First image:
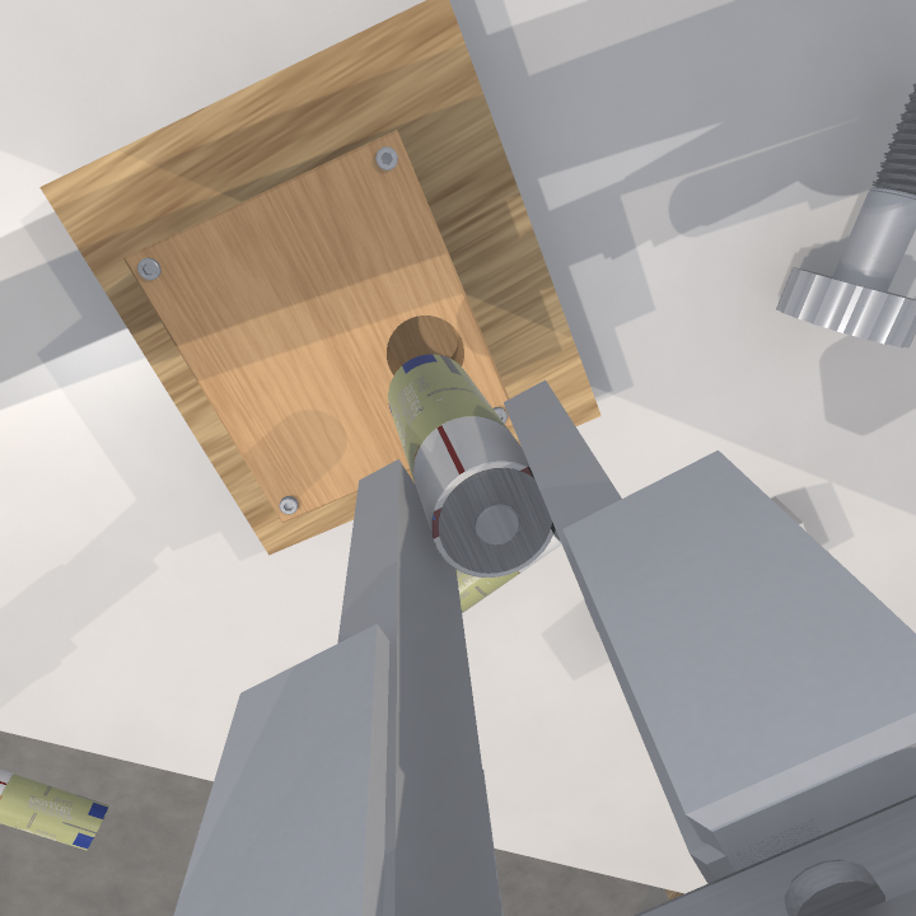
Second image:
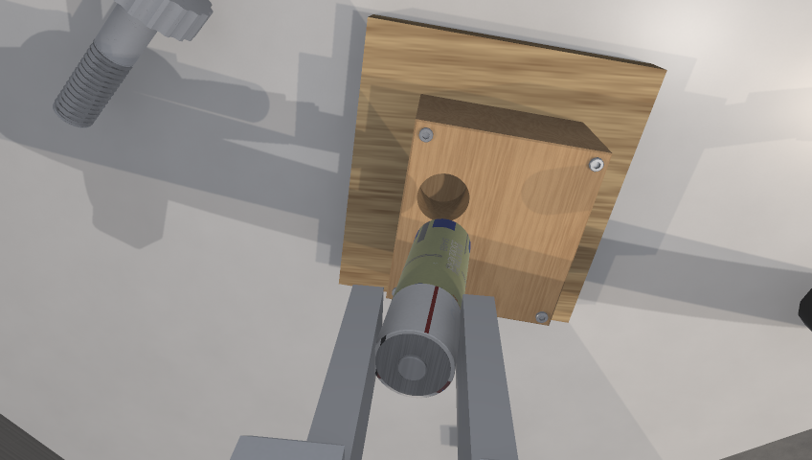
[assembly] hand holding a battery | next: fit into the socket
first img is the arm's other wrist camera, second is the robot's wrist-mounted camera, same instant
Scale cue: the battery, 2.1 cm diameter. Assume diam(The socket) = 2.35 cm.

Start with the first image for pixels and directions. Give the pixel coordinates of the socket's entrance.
[425, 354]
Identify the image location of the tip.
[430, 395]
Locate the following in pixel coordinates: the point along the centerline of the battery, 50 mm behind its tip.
[471, 473]
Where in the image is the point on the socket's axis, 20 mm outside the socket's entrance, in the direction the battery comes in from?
[428, 372]
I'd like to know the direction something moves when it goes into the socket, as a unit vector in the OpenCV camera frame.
[-0.07, -0.39, 0.92]
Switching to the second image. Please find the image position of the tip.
[442, 244]
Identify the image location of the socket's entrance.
[443, 198]
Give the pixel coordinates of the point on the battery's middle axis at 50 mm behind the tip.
[423, 320]
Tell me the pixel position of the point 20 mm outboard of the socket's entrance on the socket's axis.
[443, 217]
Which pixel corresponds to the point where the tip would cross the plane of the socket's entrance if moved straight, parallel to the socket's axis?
[443, 199]
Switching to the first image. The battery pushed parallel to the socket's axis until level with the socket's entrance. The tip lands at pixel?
[424, 352]
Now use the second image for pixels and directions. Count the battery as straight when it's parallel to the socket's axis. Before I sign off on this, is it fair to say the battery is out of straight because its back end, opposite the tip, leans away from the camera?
No
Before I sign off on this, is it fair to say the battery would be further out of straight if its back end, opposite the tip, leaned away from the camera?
No
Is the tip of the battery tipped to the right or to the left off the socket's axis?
Right
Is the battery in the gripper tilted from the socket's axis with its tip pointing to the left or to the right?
Right
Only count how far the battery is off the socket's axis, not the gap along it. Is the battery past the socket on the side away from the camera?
Yes
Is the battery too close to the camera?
No.
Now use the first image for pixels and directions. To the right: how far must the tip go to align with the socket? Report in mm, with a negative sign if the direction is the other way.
0
